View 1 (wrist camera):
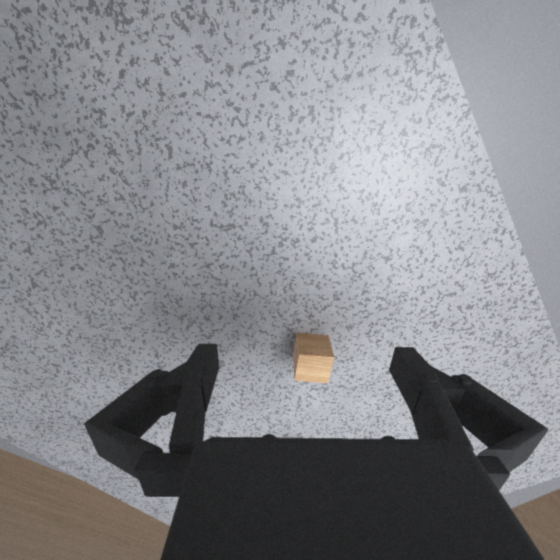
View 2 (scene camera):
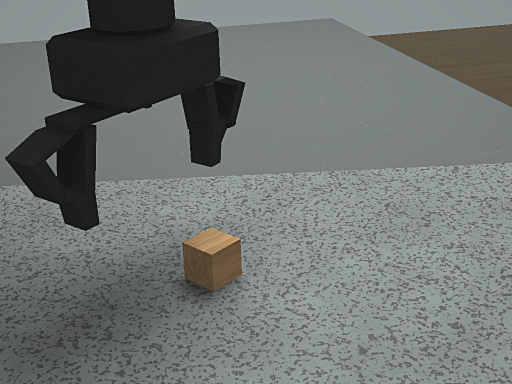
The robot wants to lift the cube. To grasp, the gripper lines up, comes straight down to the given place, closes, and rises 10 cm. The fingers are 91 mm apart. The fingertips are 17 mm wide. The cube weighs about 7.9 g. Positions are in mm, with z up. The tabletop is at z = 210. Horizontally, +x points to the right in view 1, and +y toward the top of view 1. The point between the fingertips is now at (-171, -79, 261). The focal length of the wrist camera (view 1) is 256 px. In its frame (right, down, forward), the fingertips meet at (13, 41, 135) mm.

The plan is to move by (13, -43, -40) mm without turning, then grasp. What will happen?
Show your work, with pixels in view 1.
Open fingertips: (253, 364) and (376, 366)
Their height above the table: 11 mm
Way in: clear.
The fingers overlap it by 12 mm from their tips.
Width at the pads: 23 mm
Once gripped, the pads press on it head-on.
Weight: about 7.9 g
Center of mass: (312, 357), 8 mm horizontally from the middle of where it's gripped
The pads can hold that.
Answer: It's held firmly, and lifts cleanly.

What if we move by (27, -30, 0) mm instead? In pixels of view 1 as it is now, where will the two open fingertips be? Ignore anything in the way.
(270, 397) and (427, 399)

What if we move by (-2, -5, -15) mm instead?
(220, 344) and (375, 347)
